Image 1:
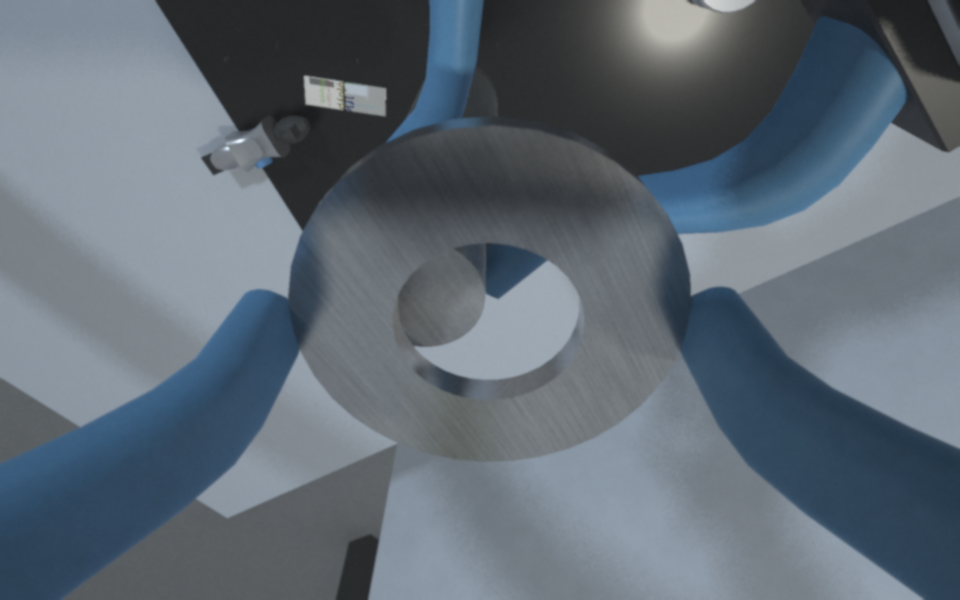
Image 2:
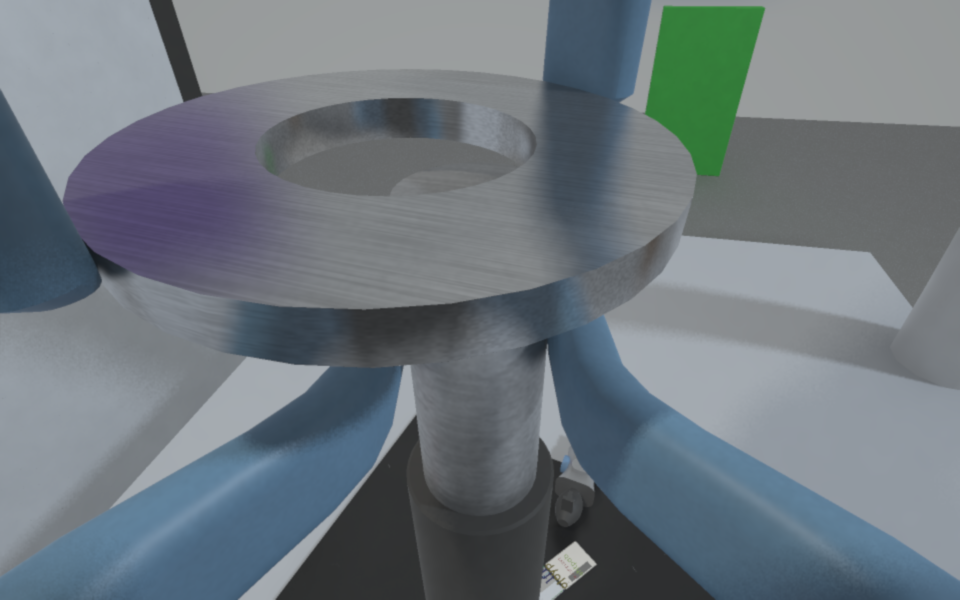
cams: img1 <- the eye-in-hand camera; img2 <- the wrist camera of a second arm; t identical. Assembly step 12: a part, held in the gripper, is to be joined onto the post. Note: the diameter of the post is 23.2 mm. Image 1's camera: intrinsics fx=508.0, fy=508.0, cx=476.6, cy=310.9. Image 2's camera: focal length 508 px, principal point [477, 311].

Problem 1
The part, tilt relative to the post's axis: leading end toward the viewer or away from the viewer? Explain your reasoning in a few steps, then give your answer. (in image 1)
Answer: If it were straight, the part would be seen about 36° from end-on
It's seen about 33° from end-on
Its back end leans 36 - 33 = 3° toward the viewer, so its leading end points away from the viewer
Answer: Away
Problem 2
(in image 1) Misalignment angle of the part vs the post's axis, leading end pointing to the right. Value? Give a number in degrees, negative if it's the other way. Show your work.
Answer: Leading end at [488, 311]
10 mm back along its center line: [487, 347]
If it were straight, that would be at [487, 349]
The difference has a component of 0.4 px to the left
At about 6.58 px/mm, that's 0.4 / 6.58 = 0.1 mm
Its back end leans asin(0.1 / 10) = 1° that way, so its leading end points to the right
Answer: 1
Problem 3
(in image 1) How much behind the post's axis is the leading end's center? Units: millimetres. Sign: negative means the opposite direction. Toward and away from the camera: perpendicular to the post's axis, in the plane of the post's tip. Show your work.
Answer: Image 1: leading end at [488, 311], post at [419, 296]
Image 2: leading end at [403, 182], post at [474, 192]
Let g be the gap along the axis, d the offset away from image 1's camera, and s the offset to the right in image 1
s ≈ 11.9 mm
In image 1 it looks 0.1 mm out along the axis: 0.58 g + 0.81 d - 0.09 s = 0.1
In image 2 it looks 1.3 mm out along the axis: 0.92 g + 0.31 d - 0.23 s = 1.3
Solving: g = 5.1 mm, d = -2.2 mm
Answer: -2.2
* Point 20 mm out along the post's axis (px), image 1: [404, 374]
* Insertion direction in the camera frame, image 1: [0.02, -0.59, 0.81]
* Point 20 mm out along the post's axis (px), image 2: [470, 26]
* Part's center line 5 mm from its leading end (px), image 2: [400, 140]
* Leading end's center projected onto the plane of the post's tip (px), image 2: [407, 222]
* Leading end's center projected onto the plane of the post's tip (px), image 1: [488, 293]
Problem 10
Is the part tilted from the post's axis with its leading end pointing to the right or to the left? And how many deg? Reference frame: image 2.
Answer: Left, 2°
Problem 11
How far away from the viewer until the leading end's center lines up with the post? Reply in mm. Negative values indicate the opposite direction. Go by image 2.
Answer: 8.2
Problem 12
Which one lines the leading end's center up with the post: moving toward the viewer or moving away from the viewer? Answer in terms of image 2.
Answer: Away
